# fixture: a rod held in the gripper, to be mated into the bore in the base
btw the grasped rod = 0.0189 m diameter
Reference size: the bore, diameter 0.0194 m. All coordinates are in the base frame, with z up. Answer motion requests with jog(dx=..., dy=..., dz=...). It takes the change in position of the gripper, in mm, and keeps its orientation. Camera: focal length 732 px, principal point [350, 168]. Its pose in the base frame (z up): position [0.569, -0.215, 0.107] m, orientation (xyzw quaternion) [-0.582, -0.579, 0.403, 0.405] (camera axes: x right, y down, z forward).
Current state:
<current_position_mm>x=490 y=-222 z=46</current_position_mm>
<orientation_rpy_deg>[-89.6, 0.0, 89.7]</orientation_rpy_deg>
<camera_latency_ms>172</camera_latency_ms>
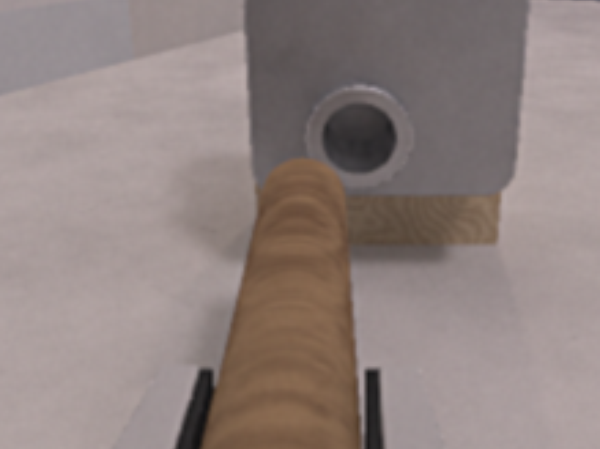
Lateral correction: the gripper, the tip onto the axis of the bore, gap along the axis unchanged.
jog(dx=0, dy=13, dz=5)
